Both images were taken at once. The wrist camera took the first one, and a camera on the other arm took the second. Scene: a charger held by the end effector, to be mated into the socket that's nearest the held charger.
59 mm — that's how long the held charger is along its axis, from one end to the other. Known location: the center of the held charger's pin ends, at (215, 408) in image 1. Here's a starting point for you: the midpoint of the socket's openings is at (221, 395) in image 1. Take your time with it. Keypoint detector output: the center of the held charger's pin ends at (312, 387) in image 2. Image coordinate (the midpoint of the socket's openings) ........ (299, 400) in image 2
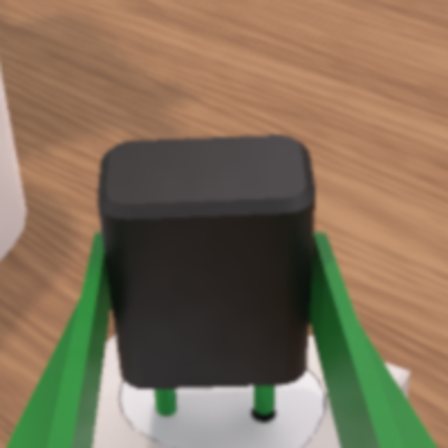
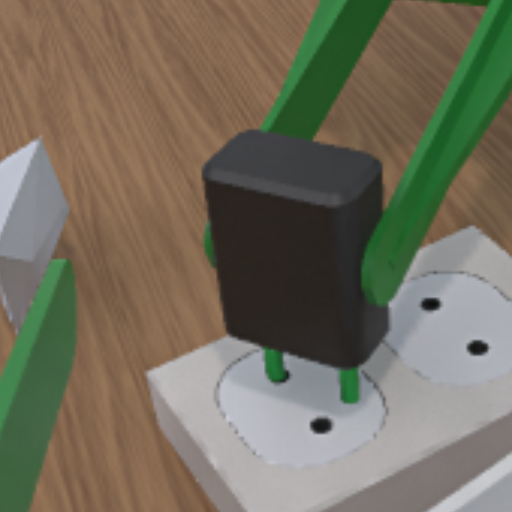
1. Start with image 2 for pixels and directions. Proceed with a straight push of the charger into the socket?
No. Tilt the charger's top 3° towards the camera, pivoting on its tip. Twist it 31° clockwise, as seen from its top. Move the charger 3.2 mm left and 2.6 mm towards the camera. Then slide it straight in.
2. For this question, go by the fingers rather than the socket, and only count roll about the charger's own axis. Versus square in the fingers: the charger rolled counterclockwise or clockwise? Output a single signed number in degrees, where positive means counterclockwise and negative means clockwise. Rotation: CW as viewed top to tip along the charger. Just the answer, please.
0
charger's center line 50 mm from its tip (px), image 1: (207, 211)
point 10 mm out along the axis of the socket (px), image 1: (219, 359)
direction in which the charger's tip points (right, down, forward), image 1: [0.05, 0.75, 0.66]
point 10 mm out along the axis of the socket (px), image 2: (295, 367)
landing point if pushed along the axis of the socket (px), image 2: (313, 390)
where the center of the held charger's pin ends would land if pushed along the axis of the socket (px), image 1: (215, 410)
